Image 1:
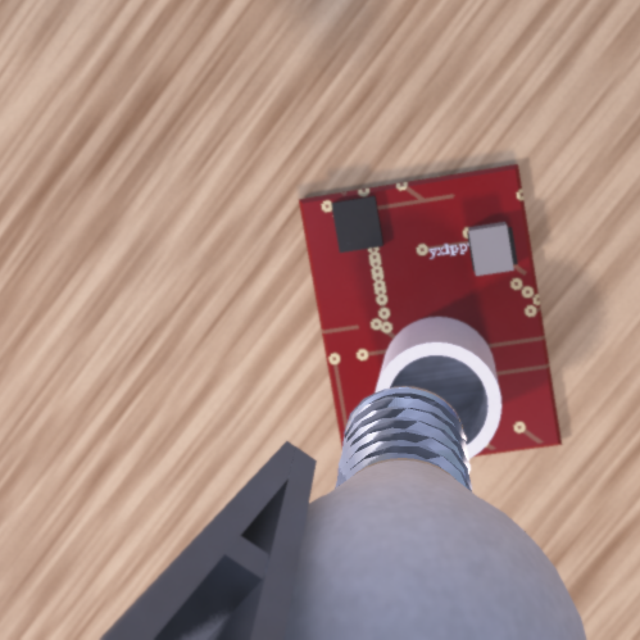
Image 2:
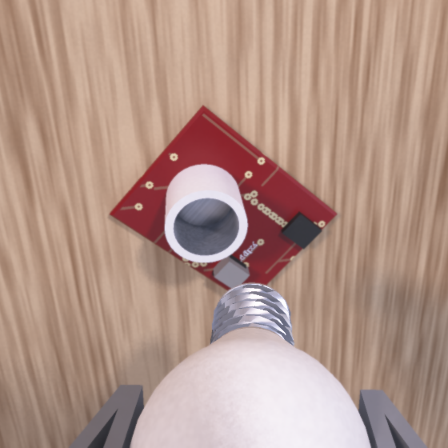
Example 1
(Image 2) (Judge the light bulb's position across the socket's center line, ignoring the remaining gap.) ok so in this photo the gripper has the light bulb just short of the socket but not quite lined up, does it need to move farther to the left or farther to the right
farther to the left
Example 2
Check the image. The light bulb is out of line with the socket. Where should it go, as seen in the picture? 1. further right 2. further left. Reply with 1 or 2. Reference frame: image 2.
2
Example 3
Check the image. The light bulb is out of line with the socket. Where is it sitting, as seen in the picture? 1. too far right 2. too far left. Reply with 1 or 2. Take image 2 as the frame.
1
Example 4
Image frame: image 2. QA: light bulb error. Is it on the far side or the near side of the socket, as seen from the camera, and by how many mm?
Far side, 3.7 mm
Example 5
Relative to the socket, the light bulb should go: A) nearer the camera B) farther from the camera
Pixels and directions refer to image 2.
A
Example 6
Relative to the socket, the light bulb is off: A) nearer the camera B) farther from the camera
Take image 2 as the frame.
B
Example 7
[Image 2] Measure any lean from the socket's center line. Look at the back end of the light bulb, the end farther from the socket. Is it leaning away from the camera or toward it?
Toward it
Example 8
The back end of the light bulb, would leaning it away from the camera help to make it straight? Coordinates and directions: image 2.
Yes
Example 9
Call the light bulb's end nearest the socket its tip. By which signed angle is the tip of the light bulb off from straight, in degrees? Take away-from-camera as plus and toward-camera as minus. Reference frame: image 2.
+8°
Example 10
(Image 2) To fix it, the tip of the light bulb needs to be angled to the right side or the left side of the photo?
It needs to be angled to the left side.
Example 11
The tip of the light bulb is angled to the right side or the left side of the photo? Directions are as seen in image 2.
It is angled to the right side.
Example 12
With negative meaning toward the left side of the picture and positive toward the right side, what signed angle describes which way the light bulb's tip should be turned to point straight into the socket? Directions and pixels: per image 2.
-8°
